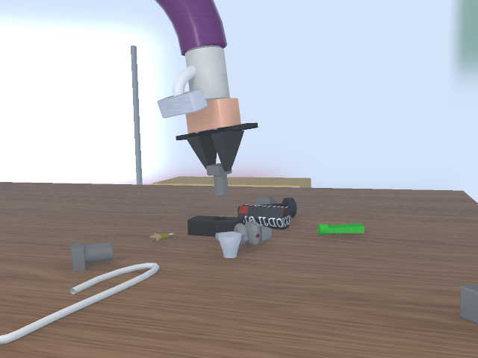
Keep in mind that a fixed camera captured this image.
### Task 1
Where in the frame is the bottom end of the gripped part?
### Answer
(221, 195)
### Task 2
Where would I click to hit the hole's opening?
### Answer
(219, 218)
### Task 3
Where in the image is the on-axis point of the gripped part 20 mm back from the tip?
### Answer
(220, 180)
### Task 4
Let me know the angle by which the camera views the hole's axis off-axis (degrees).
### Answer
79°
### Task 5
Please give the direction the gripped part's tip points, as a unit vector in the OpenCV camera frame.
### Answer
[0.09, 0.98, 0.16]
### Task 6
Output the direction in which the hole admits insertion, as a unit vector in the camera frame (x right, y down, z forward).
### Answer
[0.02, 0.99, 0.11]
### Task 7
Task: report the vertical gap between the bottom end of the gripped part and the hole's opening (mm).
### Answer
29 mm
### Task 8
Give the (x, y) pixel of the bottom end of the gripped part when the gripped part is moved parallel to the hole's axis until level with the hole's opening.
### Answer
(222, 217)
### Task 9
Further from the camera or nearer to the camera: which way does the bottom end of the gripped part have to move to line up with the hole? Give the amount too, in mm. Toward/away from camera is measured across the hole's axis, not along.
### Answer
Hard to tell from this view: probably between 14 mm nearer and 14 mm further. A closer look or another angle would help.
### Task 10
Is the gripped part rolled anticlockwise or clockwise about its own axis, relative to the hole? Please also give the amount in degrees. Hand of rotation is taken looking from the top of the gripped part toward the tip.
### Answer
Can't tell exactly from this view: somewhere between 41° clockwise and 9° clockwise. I'd look again from closer, or from another side.
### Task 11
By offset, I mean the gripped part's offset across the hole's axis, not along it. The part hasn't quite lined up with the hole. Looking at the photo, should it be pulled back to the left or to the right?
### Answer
It should be pulled back to the left.
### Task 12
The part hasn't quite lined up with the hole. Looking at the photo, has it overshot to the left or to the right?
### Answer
It has overshot to the right.
